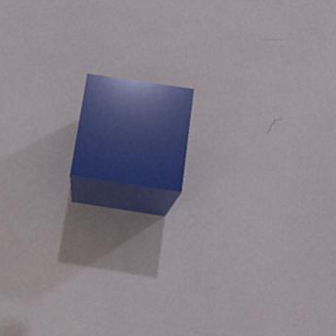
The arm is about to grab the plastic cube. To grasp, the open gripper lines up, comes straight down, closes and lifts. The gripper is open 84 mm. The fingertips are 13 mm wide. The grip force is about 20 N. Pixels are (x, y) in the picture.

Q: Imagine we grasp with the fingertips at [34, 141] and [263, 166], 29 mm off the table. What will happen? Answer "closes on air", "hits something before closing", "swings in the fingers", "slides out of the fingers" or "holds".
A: holds
